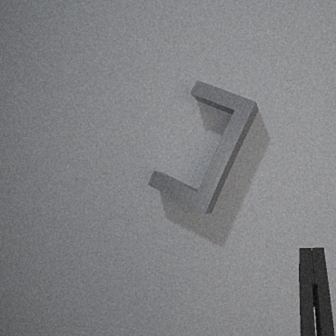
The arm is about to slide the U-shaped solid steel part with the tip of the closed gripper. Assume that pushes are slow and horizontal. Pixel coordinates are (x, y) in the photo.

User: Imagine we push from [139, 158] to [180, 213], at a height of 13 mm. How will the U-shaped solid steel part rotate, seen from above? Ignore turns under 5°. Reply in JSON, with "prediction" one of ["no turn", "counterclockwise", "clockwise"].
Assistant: {"prediction": "counterclockwise"}
